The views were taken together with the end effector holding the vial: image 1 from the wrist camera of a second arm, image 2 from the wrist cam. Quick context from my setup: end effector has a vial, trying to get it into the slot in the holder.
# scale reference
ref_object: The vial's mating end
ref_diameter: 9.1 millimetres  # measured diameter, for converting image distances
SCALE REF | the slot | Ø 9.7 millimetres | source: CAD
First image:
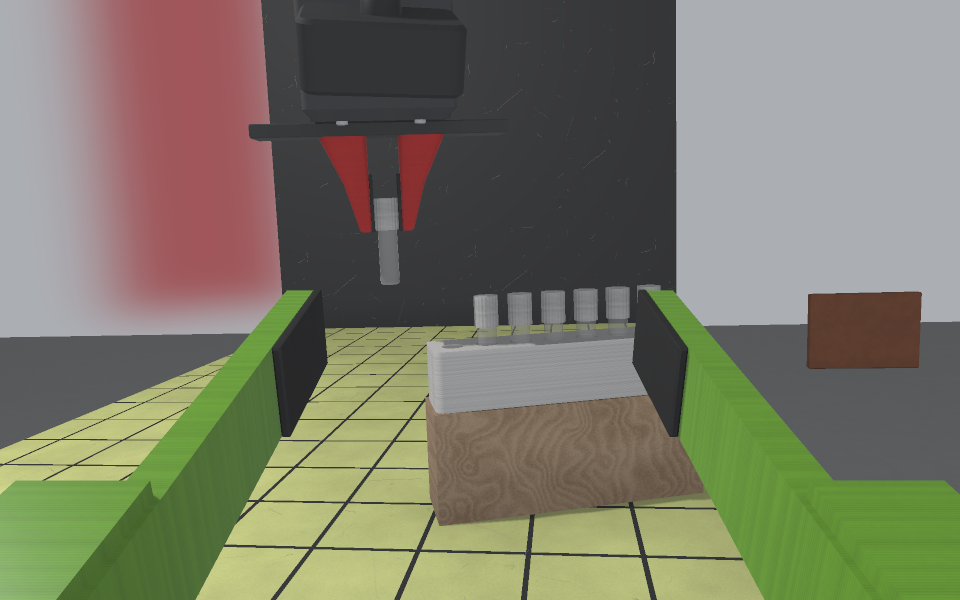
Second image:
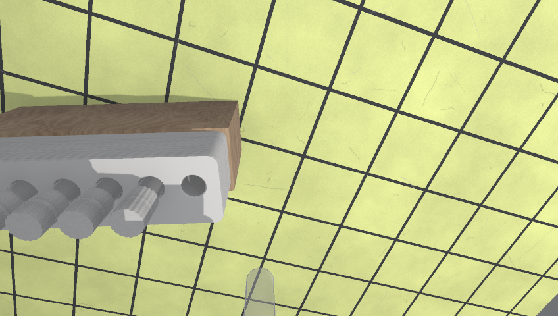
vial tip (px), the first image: (390, 283)
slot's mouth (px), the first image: (452, 346)
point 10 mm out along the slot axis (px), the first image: (451, 325)
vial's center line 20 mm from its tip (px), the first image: (388, 242)
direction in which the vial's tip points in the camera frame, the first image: [0.03, 0.98, 0.18]
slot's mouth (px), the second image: (193, 186)
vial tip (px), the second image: (260, 277)
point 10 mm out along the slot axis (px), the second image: (187, 200)
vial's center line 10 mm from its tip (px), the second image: (259, 301)
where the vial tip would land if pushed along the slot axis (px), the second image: (261, 223)
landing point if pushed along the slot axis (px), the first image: (393, 343)
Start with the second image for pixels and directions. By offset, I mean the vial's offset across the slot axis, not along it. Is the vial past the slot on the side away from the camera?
Yes
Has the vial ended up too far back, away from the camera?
Yes
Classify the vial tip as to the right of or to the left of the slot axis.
right
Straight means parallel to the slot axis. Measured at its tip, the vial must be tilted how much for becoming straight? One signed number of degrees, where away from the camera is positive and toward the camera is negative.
-4°
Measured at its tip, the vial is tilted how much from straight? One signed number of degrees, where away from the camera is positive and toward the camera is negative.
+4°
